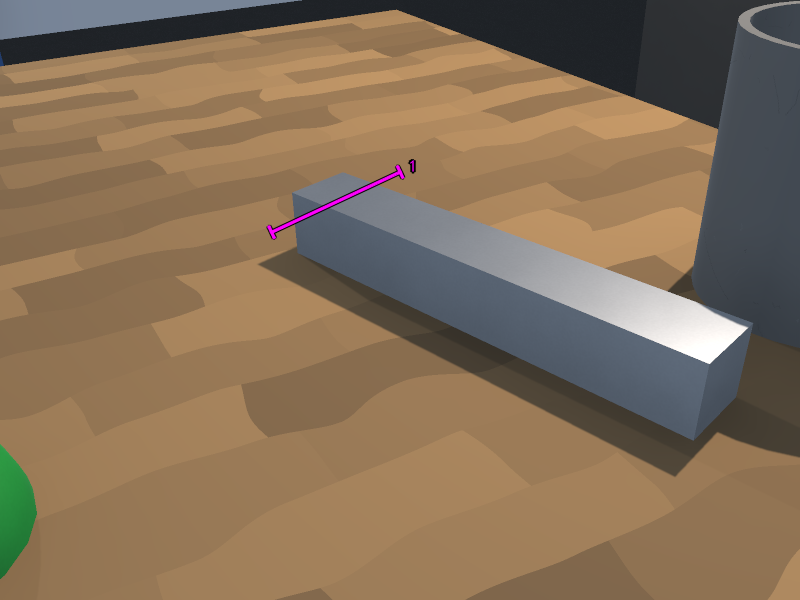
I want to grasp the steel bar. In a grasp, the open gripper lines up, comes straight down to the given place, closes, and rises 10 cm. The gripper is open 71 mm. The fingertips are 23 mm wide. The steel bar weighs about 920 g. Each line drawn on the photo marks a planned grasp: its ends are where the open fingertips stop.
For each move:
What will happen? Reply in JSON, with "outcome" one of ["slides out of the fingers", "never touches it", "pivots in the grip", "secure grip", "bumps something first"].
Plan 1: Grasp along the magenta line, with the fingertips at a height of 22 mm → {"outcome": "pivots in the grip"}
